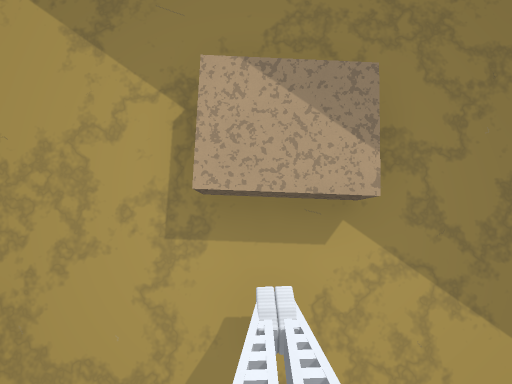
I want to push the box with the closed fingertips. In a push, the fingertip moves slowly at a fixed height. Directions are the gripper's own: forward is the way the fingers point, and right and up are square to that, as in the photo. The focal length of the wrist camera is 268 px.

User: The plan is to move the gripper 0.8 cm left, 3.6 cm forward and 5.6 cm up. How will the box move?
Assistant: It slides, and turns clockwise by about 10° (seen from above).

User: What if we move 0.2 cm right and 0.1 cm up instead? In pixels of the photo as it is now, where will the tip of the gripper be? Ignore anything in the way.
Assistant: (278, 296)

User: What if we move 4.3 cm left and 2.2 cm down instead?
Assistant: (192, 330)

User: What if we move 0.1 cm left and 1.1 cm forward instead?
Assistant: (270, 282)
